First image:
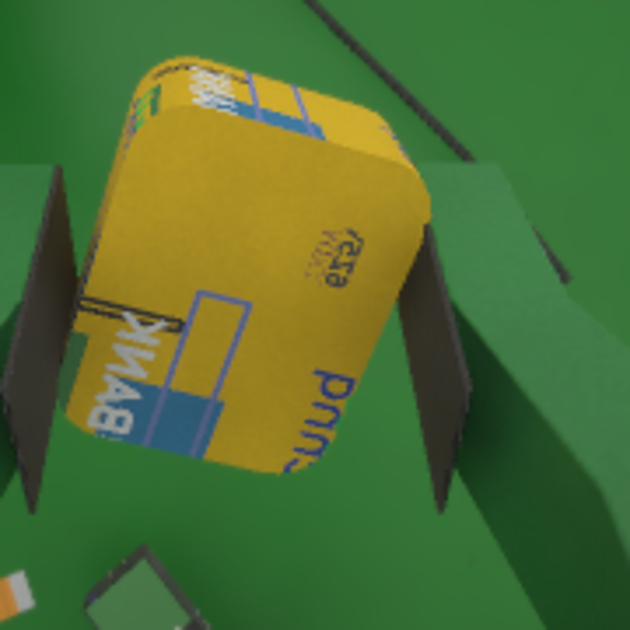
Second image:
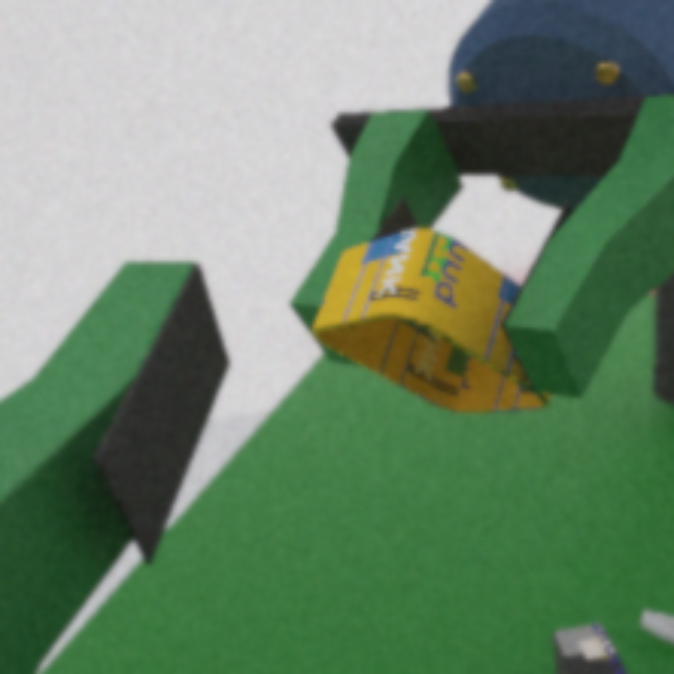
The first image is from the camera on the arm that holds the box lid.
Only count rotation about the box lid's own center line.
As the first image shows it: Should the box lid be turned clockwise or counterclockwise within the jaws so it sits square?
counterclockwise

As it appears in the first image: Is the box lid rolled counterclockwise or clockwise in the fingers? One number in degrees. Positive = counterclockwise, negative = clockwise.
-18

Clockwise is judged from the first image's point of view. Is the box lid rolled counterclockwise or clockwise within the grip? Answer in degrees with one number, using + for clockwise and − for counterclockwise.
18

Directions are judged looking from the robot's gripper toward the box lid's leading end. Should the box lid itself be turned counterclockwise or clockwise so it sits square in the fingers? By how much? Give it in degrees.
counterclockwise, 18°
